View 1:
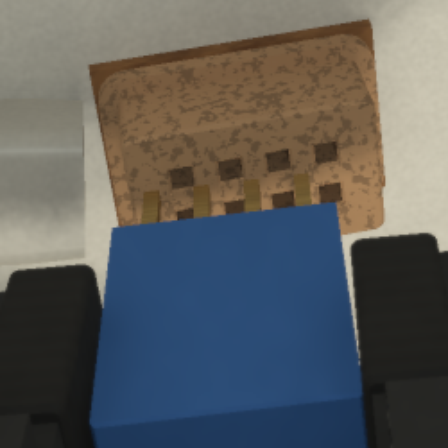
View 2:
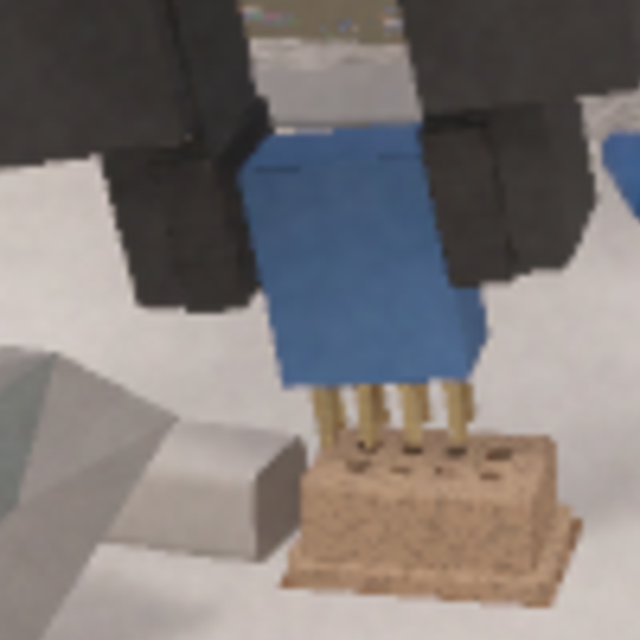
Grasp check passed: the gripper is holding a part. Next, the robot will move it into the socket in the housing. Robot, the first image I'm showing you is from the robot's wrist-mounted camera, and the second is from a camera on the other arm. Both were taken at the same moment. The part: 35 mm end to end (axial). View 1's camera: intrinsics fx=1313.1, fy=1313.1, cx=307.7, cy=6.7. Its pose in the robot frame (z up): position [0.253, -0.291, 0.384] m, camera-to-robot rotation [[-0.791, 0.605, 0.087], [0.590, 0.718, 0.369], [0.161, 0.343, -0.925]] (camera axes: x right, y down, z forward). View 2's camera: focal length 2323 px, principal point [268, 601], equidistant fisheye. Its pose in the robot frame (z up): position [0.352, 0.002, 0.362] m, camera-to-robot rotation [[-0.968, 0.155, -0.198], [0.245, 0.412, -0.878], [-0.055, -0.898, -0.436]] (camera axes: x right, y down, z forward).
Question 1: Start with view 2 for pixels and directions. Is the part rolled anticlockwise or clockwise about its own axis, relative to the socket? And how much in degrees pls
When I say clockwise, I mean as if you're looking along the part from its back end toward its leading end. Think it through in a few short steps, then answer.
Across its leading end, its midline runs from [328, 434] to [471, 429]
Matched to the socket, that would run from [328, 434] to [471, 429]
So it's rolled about 0°
Answer: 0°
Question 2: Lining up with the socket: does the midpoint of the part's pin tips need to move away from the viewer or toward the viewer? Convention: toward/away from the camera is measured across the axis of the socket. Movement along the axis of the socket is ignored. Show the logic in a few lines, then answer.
View 2: leading end at [399, 432], socket at [428, 460]
View 1: leading end at [230, 209], socket at [257, 187]
Let g be the gap along the axis, d the offset away from view 2's camera, and s the offset to the right in view 2
s ≈ -3.2 mm
In view 2 it looks 3.3 mm out along the axis: 0.89 g + 0.45 d = 3.3
In view 1 it looks 1.4 mm out along the axis: 0.54 g - 0.83 d - 0.13 s = 1.4
Solving: g = 3.2 mm, d = 0.9 mm
Answer: toward
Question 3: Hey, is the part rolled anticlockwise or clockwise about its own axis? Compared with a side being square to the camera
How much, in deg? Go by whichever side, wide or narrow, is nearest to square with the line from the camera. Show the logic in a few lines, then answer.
Across its leading end, its midline runs from [328, 434] to [471, 429]
Square to the camera, that would run from [325, 444] to [472, 419]
So it's rolled about 18° clockwise
Answer: 18° clockwise
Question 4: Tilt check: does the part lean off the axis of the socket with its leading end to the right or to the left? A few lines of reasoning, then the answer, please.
Leading end at [399, 432]
30 mm back along its center line: [354, 183]
If it were straight, that would be at [384, 180]
The difference has a component of 30.4 px to the left
At about 9.34 px/mm, that's 30.4 / 9.34 = 3.3 mm
Its back end leans asin(3.3 / 30) = 6° that way, so its leading end points to the right
Answer: right
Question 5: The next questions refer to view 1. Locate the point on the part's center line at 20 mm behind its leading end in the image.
[232, 339]
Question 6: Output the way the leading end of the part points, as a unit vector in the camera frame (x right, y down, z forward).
[-0.07, -0.44, 0.89]
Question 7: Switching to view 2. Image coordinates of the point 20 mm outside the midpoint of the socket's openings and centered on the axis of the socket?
[420, 296]
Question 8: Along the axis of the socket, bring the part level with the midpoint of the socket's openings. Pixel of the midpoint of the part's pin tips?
[400, 457]
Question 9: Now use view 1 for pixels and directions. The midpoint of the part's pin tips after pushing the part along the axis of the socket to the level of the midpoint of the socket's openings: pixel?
[226, 192]
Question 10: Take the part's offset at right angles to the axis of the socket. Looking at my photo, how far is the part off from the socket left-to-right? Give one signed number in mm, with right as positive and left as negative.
-3.3 mm
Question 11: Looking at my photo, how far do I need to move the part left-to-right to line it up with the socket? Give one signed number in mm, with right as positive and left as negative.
+3.3 mm
